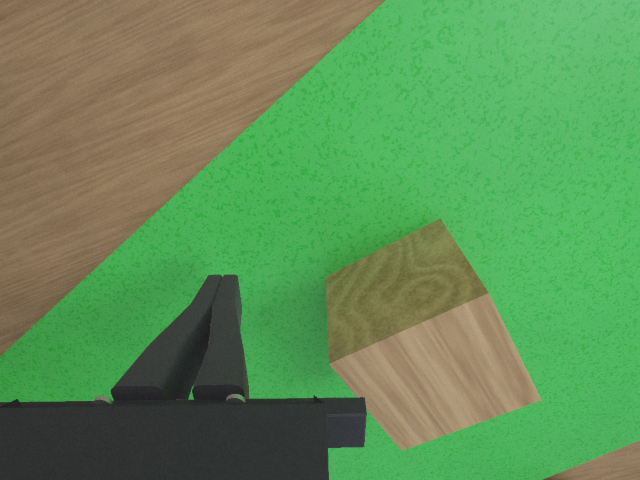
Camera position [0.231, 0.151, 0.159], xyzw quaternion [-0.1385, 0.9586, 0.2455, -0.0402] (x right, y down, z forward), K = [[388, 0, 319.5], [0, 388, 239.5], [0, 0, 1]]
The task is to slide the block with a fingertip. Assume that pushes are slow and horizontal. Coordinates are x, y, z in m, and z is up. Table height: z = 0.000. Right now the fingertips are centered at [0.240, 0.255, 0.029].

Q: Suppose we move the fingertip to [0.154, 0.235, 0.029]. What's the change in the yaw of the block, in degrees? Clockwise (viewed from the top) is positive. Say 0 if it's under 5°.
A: 10

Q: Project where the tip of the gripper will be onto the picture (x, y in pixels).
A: [435, 303]

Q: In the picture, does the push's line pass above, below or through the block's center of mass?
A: Above it

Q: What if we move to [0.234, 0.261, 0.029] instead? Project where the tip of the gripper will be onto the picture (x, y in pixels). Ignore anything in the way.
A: [236, 308]

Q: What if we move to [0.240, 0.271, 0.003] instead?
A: [230, 287]

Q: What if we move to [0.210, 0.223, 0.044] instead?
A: [317, 269]
